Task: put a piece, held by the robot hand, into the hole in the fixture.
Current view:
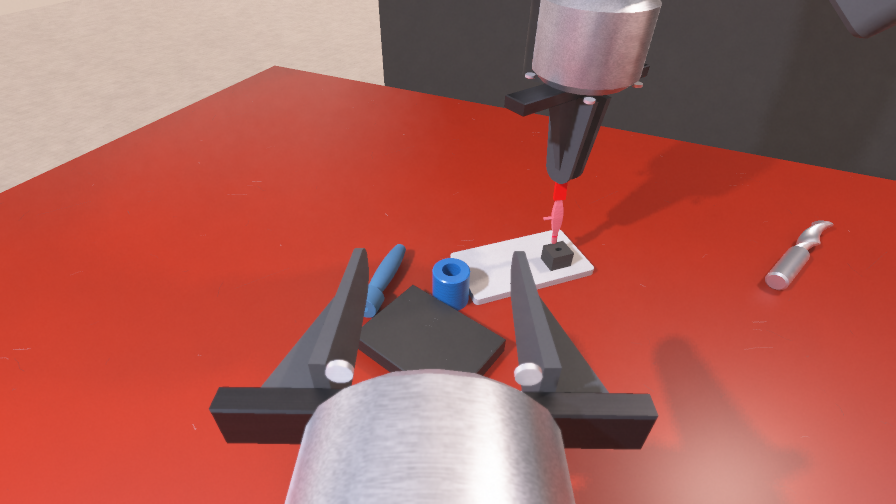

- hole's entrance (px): x=558, y=249
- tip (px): x=553, y=243
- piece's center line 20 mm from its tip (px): x=556, y=218
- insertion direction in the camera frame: [-0.02, 0.76, 0.65]
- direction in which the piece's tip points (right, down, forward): [0.07, 0.73, 0.68]
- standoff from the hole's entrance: 0.3 mm
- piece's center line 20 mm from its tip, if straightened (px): x=559, y=217
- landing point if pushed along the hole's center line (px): x=553, y=243
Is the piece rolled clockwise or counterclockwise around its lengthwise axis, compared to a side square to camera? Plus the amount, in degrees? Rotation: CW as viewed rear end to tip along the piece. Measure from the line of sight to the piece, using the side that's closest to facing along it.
Unclear from this view: probably between 27 degrees clockwise and 37 degrees counterclockwise. A closer look or another angle would help.
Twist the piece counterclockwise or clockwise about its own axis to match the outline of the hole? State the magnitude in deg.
Hard to tell from this view: somewhere between 10 degrees clockwise and 54 degrees counterclockwise. A closer look or another angle would help.
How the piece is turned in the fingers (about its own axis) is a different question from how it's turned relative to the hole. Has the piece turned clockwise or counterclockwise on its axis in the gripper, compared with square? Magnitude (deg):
Unclear from this view: somewhere between 74 degrees clockwise and 10 degrees clockwise. A closer look or another angle would help.
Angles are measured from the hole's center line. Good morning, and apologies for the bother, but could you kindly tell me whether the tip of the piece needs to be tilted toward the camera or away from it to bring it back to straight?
Toward
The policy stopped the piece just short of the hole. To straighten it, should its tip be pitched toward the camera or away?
Its tip should be pitched toward the camera.
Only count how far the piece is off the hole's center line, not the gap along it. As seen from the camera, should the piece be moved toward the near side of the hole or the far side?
near
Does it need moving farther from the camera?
No.
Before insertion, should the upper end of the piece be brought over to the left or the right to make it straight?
right
